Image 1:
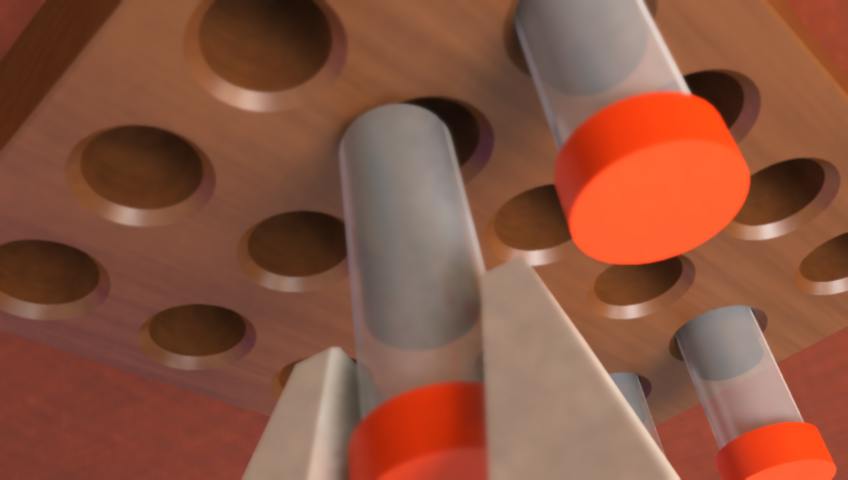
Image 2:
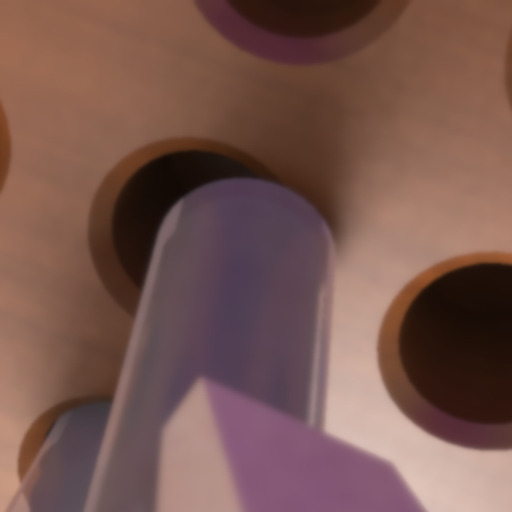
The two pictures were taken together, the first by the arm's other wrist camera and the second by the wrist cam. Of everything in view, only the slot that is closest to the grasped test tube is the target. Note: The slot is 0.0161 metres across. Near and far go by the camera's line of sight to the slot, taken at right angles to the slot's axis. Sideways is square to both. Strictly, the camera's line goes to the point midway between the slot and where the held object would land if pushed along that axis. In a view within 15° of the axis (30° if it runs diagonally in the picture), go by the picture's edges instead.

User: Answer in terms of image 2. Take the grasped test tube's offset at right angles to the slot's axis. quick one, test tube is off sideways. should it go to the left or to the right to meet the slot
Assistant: to the left
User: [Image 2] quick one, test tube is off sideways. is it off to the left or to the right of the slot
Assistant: to the right
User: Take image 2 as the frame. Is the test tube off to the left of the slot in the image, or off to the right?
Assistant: It's off to the right.
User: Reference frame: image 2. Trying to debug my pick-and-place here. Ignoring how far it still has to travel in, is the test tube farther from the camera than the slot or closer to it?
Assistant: Closer
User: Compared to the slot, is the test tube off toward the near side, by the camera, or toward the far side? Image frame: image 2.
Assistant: Toward the near side, 2 mm.
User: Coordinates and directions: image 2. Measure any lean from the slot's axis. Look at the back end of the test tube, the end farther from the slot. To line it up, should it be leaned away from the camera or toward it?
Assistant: Toward it
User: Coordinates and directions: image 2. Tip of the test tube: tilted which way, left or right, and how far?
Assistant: 8° to the left
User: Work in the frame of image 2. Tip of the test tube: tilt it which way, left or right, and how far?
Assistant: 8° to the right
